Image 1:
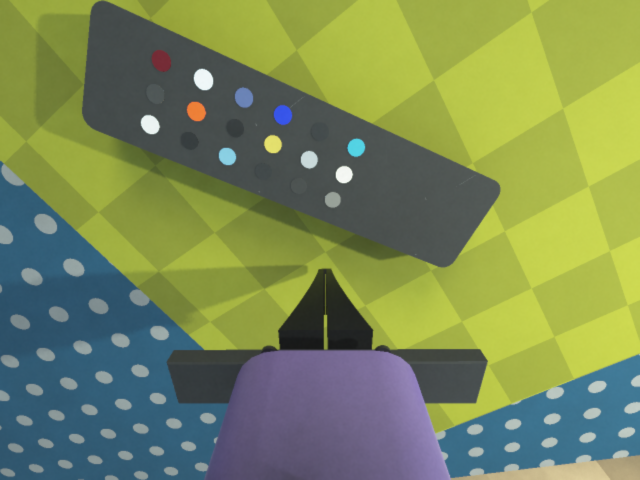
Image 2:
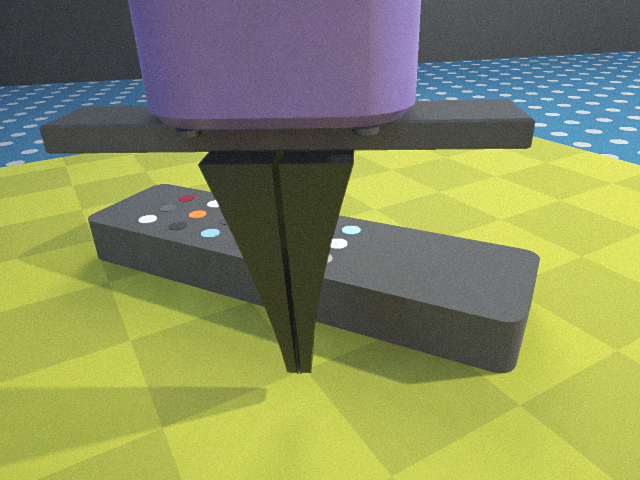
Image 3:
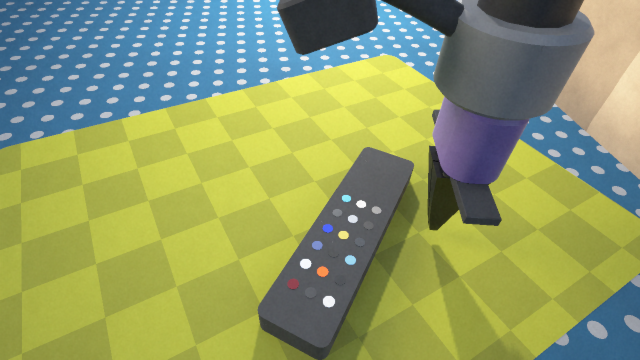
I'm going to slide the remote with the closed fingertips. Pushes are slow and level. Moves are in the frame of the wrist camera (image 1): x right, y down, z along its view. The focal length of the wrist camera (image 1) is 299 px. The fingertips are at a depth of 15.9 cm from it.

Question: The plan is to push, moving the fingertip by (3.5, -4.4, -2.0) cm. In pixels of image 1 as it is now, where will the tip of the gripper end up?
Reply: (400, 182)

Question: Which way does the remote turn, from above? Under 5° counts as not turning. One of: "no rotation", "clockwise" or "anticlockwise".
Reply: anticlockwise
